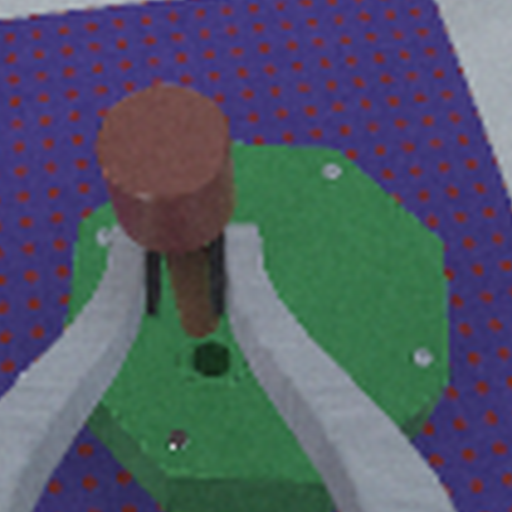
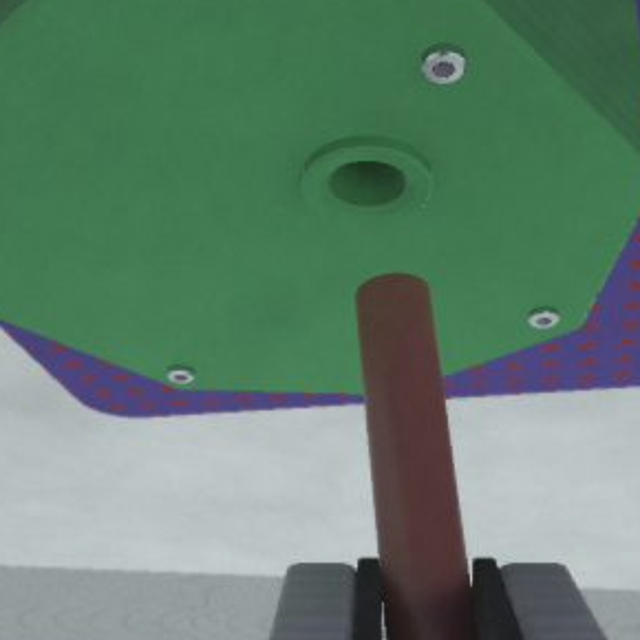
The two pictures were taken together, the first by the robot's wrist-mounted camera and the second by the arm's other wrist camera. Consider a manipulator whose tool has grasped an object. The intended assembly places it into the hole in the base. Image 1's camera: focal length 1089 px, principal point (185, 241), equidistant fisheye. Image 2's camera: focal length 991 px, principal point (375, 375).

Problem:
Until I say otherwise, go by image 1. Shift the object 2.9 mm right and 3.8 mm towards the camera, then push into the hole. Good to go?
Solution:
No. Tilt the object's rear end 4.8° right and 4.9° away from the camera, pivoting on its tip. Then make that move, and slide it straight in.
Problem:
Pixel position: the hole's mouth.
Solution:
(211, 357)
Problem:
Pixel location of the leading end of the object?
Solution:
(199, 319)
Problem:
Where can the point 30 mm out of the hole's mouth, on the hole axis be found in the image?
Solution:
(215, 294)
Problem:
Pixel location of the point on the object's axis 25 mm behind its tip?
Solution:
(189, 271)
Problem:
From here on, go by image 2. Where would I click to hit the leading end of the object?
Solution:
(392, 295)
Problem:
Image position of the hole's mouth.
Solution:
(367, 190)
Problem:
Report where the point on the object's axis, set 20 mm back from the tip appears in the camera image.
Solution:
(411, 461)
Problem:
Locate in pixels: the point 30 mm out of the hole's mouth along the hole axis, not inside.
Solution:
(365, 445)
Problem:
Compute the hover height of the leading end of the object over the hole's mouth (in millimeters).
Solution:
11.0
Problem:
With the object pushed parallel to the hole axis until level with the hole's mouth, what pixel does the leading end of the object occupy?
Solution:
(391, 211)
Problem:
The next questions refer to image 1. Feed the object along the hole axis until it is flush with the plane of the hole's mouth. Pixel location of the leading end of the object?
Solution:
(199, 341)
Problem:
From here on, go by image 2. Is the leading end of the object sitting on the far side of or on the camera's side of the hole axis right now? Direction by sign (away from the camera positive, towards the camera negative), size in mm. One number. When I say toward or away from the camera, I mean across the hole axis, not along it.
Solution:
4.0
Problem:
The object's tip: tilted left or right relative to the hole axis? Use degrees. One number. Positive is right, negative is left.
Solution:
-5.0
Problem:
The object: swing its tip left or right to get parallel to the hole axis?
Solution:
Right
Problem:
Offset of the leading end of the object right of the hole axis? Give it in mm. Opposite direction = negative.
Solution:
2.7
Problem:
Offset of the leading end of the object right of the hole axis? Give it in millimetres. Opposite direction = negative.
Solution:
2.7
